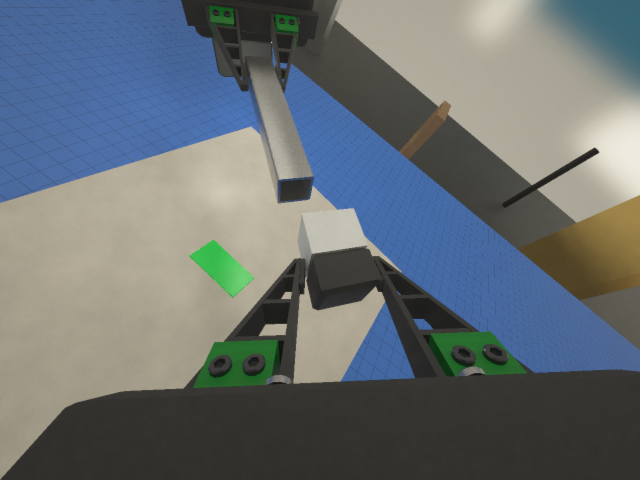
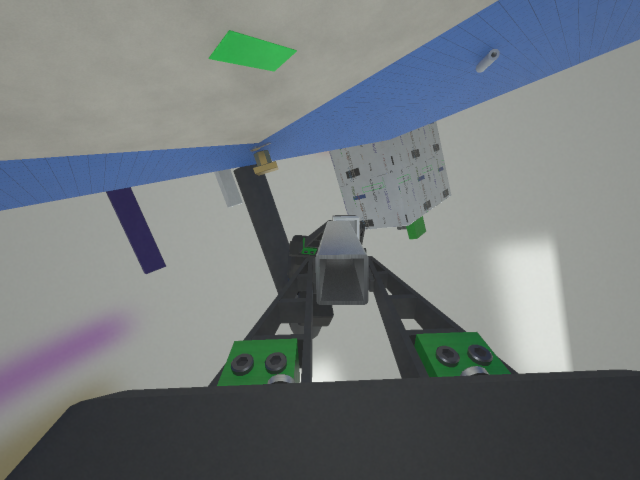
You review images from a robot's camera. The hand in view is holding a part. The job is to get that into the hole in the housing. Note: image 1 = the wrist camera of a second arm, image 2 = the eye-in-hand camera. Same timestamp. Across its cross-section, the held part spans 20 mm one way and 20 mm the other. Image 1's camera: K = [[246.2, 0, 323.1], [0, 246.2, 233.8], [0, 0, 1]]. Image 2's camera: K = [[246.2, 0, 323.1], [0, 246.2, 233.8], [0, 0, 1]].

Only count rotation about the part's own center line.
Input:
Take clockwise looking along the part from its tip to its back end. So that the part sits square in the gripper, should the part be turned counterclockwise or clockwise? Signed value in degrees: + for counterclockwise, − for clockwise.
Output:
0
